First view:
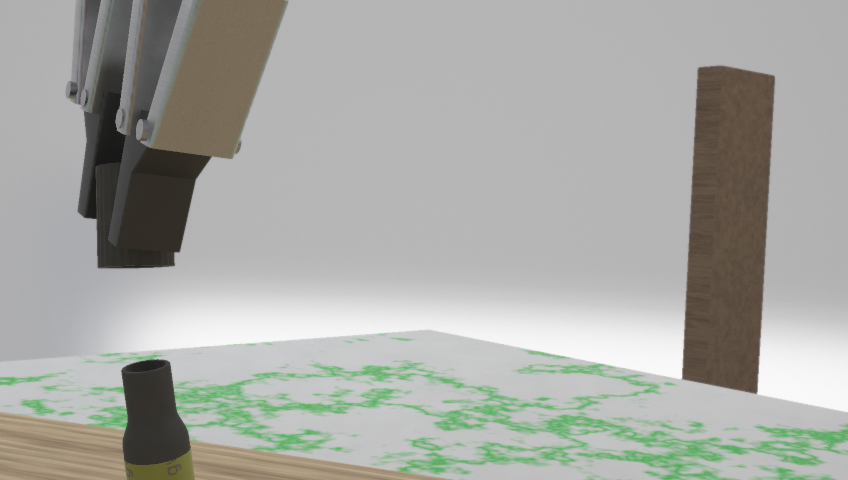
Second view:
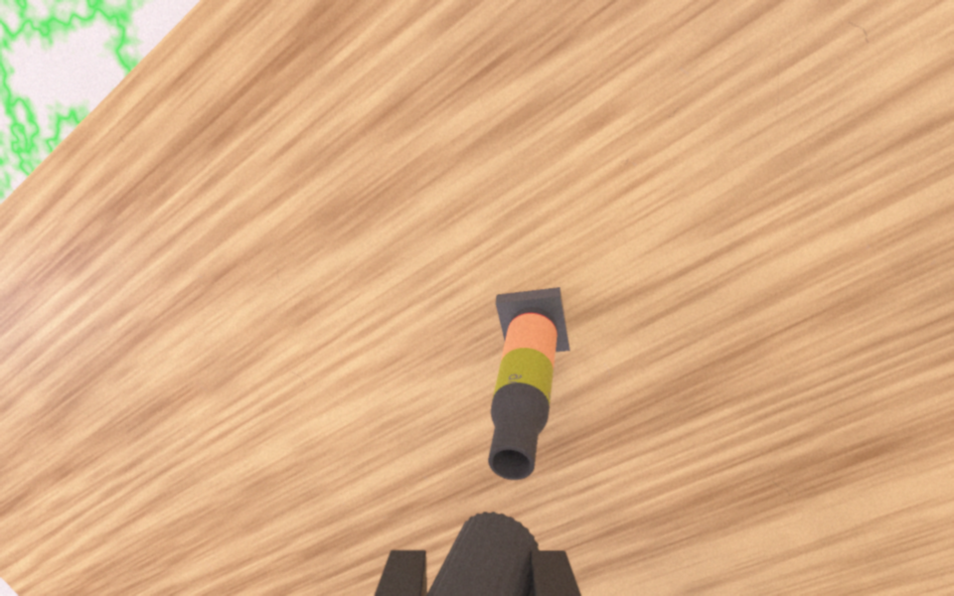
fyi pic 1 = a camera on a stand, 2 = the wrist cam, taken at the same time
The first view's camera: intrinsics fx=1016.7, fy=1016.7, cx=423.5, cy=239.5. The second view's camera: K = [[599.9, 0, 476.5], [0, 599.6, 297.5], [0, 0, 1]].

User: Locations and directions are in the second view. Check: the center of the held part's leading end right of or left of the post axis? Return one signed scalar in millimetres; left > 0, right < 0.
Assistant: 0
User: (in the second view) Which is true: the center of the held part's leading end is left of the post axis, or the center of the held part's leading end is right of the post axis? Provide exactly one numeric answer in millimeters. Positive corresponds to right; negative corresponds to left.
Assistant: 0
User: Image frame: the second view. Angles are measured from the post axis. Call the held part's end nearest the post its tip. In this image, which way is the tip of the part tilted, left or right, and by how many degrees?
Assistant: Right, 10 degrees
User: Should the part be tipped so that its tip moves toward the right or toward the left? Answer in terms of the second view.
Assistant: Its tip should move toward the left.
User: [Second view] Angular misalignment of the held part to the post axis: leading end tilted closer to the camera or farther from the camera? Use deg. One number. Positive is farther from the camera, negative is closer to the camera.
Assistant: +8
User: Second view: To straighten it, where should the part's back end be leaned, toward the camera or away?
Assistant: It should be leaned away from the camera.
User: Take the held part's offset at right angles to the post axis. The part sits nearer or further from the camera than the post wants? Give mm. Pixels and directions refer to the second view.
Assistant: Nearer, 1 mm.
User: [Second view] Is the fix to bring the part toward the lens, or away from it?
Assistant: Away from the lens, 1 mm.
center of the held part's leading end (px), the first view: (136,266)
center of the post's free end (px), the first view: (145,366)
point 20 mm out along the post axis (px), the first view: (135,287)
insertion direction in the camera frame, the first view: [0.09, 0.98, 0.17]
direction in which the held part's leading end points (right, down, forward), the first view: [0.04, 1.00, -0.06]
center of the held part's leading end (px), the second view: (499,546)
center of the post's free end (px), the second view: (511,463)
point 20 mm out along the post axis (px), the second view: (500,529)
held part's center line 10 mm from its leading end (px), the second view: (484,581)
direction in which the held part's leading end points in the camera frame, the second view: [0.33, -0.34, 0.88]
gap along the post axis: 25 mm
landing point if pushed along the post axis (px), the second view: (513,461)
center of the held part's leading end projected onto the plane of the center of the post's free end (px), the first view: (149,365)
